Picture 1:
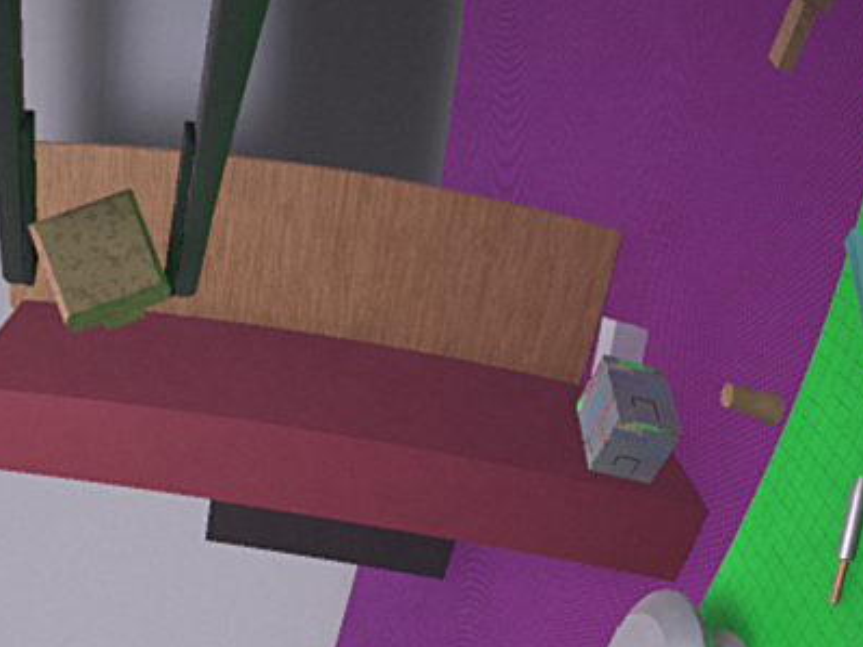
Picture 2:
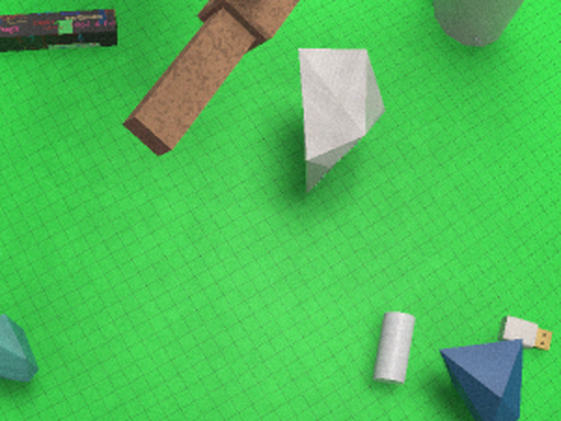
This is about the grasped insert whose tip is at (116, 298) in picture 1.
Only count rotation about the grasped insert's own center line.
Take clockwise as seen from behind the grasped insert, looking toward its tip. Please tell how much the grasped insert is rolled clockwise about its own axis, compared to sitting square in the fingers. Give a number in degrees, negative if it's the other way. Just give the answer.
-24

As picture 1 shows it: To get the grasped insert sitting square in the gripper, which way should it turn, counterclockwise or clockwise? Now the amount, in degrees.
24° clockwise

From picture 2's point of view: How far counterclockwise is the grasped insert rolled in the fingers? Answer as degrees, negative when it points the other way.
-24
